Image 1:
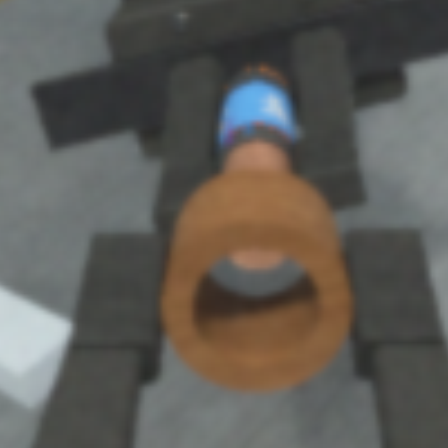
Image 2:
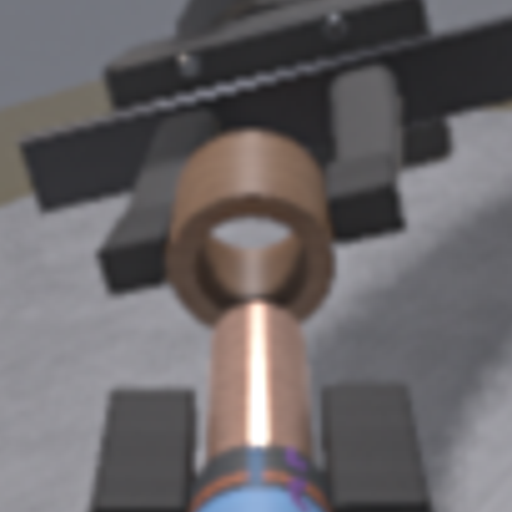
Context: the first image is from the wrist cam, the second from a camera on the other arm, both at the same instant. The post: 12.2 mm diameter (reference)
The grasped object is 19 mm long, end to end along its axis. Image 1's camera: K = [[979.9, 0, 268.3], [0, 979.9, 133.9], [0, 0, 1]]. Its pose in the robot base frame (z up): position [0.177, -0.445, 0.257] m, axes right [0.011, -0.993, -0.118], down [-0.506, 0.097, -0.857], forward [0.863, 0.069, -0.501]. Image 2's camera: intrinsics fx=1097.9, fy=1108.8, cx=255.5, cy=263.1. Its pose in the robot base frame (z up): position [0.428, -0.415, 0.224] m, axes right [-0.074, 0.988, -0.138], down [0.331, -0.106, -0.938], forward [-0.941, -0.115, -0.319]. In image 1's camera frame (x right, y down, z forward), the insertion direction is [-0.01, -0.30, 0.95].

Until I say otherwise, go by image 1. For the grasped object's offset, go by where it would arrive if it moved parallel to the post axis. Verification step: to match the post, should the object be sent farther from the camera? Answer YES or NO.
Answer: YES

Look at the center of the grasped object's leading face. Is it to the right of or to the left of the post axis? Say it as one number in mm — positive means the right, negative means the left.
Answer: -0.2

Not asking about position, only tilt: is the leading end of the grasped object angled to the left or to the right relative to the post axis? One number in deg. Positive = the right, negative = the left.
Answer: 0

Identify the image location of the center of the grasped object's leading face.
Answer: (256, 244)

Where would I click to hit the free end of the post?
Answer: (257, 235)

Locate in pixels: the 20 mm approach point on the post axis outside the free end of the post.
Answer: (257, 295)

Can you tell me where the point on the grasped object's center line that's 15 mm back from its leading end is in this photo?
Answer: (256, 293)

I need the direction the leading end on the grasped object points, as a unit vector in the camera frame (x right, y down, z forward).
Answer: [-0.01, -0.30, 0.95]

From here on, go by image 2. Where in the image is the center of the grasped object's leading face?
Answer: (251, 270)

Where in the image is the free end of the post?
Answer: (258, 340)

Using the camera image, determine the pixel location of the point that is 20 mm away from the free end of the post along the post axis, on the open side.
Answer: (257, 259)

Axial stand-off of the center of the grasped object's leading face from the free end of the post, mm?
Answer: 11.5 mm

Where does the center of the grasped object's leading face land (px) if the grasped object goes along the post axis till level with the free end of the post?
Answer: (251, 318)

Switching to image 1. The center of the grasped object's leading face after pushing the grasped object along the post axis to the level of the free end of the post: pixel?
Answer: (256, 213)
